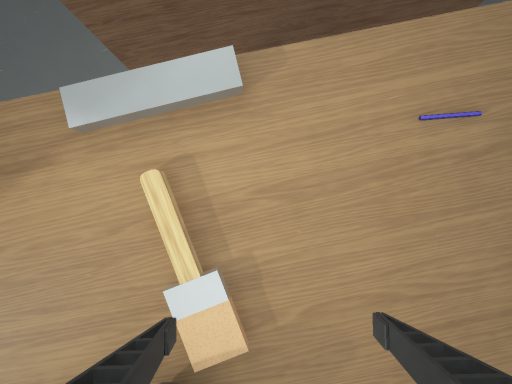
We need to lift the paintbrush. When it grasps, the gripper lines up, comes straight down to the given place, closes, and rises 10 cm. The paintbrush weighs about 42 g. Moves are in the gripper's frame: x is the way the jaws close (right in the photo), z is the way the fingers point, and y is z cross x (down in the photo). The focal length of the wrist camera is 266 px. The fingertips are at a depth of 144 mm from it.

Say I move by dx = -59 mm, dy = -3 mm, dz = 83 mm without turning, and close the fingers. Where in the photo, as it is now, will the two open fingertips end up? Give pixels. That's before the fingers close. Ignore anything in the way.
(135, 278) and (260, 275)

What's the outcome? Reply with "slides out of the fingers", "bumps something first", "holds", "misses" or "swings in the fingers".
holds

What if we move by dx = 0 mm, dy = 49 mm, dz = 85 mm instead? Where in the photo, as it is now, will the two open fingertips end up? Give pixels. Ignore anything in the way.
(206, 336) and (329, 333)

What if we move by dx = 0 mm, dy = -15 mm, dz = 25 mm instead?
(187, 284) and (354, 280)

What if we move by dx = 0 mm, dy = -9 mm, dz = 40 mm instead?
(193, 286) and (346, 282)

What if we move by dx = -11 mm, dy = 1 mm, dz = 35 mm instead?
(175, 304) and (333, 301)
